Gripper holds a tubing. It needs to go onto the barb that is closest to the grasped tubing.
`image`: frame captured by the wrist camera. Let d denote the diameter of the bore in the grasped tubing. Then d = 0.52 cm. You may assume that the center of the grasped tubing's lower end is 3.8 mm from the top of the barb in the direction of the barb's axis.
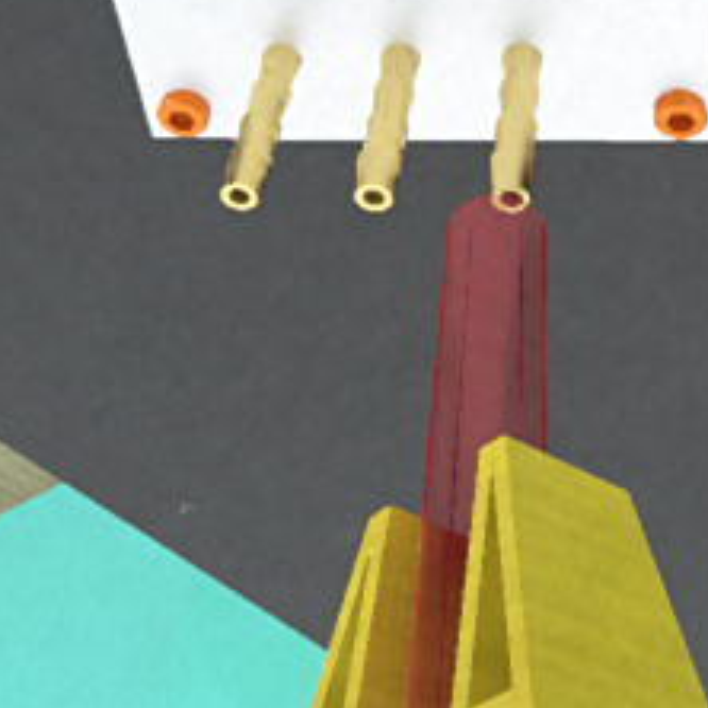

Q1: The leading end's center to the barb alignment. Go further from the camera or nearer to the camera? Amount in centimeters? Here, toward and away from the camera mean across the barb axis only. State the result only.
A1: 0.01 cm nearer
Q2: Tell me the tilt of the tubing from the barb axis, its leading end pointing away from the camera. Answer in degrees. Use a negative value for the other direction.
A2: +7
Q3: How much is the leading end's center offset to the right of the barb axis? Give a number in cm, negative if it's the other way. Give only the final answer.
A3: -0.11
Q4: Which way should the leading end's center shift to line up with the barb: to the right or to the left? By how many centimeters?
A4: 0.11 cm right
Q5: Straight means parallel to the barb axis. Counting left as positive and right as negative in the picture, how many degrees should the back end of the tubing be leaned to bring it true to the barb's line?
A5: 2°
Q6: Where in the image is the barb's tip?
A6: (511, 199)
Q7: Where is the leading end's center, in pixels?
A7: (496, 231)
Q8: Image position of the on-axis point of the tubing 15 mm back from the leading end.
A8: (491, 363)
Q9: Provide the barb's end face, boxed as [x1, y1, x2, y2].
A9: [492, 186, 529, 211]
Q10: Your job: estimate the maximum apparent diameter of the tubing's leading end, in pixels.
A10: 99
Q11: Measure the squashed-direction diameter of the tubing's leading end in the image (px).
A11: 77
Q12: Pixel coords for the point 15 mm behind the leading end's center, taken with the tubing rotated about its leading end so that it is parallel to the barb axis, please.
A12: (483, 377)
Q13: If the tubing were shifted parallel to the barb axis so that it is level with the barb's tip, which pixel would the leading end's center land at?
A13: (499, 198)
